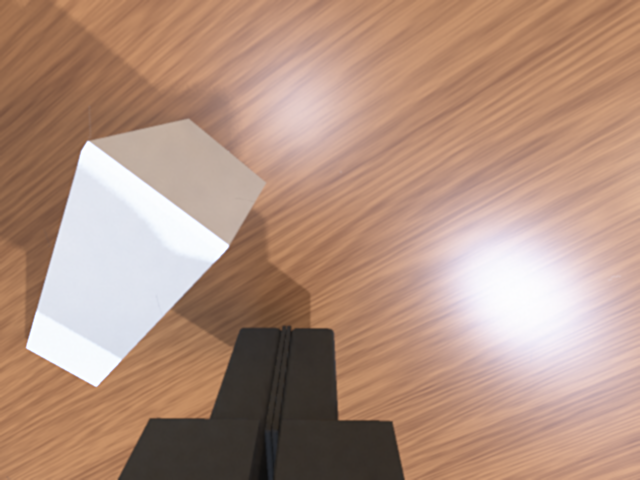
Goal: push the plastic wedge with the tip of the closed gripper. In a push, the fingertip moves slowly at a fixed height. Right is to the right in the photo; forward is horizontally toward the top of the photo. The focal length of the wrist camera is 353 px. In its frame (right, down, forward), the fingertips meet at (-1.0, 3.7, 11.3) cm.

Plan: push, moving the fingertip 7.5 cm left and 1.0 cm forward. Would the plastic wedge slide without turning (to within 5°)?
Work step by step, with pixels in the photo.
The push goes from (287, 355) to (44, 328).
In the photo, it goes mostly left.
The center of mass is at (138, 261). Projected to the push's height, it's at (147, 252).
The push's line passes below the center of mass.
Pushing left, below the center of mass, turns it clockwise.
Answer: No

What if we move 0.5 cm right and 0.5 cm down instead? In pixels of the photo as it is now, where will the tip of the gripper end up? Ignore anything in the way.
(305, 344)

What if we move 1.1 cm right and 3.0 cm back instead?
(320, 423)
